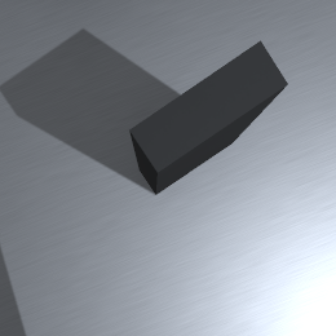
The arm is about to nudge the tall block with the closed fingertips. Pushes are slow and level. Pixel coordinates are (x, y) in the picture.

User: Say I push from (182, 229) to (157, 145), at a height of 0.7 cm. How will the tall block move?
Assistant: It slides, and turns clockwise by about 50° (seen from above).
